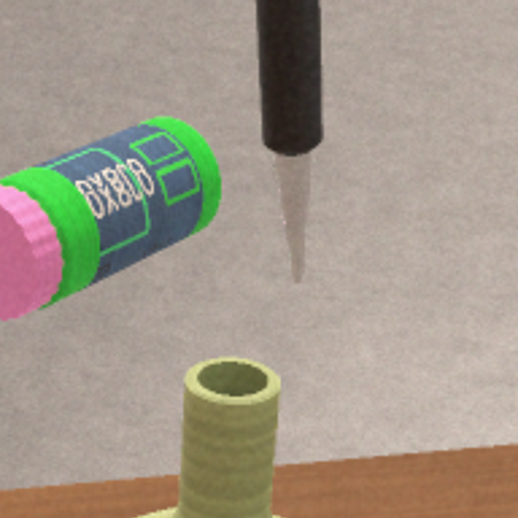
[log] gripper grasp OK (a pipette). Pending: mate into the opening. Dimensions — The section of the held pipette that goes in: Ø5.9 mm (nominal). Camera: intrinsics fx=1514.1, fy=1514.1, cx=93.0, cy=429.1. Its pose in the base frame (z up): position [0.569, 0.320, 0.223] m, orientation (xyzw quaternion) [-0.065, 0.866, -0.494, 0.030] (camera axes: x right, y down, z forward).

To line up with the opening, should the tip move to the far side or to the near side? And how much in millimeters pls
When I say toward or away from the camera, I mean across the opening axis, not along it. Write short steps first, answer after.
Tip at (297, 281), opening at (232, 378)
Gap along the axis ≈ 13.3 mm
Pushed straight in, it lands at (290, 364)
Its miss has a component of 18.7 px to the far side
Scale that way ≈ 3.25 px/mm
Offset = 18.7 / 3.25 = 5.8 mm
Answer: near side, 5.8 mm

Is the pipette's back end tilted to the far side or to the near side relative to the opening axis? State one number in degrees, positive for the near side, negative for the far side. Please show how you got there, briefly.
If it were straight, the pipette would be seen about 65° from end-on
It's seen about 59° from end-on
Its back end leans 65 - 59 = 6° to the near side, so its tip points to the far side
Answer: +6

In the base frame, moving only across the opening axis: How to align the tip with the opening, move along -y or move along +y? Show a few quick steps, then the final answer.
Move right ≈ -8.1 mm, along [-1.00, -0.01, 0.00]
Move to the far side ≈ -5.7 mm, along [0.01, -1.00, 0.00]
y: -8.1 × -0.01 + -5.7 × -1.0 = 5.8 mm
Answer: +y

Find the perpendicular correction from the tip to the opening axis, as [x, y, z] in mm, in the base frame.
[8.1, 5.8, 0.0]

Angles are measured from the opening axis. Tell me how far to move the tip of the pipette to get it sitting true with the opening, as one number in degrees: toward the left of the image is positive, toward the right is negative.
6°

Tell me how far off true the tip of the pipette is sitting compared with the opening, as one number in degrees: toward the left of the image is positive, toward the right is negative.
-6°

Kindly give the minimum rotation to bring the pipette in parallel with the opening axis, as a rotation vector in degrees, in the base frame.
[7, -6, 0]

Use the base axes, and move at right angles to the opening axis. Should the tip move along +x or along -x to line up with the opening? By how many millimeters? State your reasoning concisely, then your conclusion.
Move right ≈ -8.1 mm, along [-1.00, -0.01, 0.00]
Move to the far side ≈ -5.7 mm, along [0.01, -1.00, 0.00]
x: -8.1 × -1.0 + -5.7 × 0.01 = 8.0 mm
Answer: +x, 8.0 mm

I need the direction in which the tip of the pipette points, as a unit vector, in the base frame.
[-0.11, -0.12, -0.99]
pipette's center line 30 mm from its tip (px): (290, 84)
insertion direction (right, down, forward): [-0.01, 0.86, 0.51]
